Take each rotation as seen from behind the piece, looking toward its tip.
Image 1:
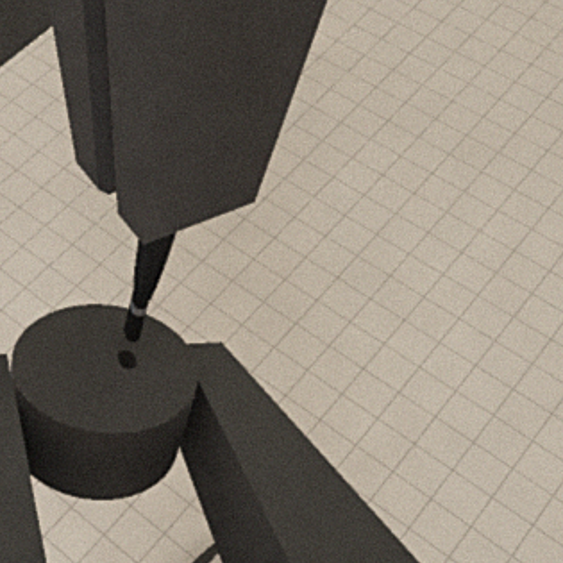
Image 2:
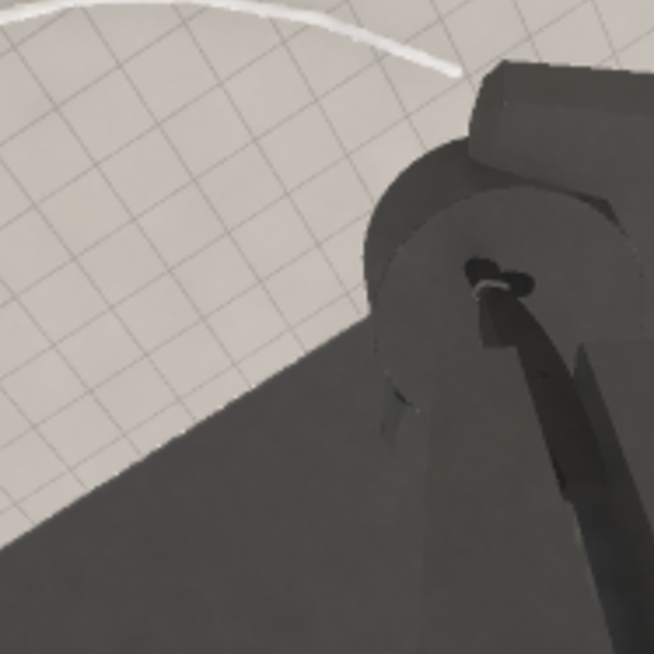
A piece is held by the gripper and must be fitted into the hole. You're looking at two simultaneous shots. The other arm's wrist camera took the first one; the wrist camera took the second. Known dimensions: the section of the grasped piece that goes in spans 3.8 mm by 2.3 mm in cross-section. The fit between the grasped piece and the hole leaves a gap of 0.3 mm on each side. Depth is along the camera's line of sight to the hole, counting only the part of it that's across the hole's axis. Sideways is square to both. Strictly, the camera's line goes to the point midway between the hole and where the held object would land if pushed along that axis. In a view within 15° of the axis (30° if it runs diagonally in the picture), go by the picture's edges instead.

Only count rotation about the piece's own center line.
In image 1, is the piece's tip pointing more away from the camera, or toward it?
Away
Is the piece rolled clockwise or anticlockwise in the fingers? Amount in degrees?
14° clockwise
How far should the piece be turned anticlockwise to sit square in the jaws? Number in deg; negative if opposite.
+14
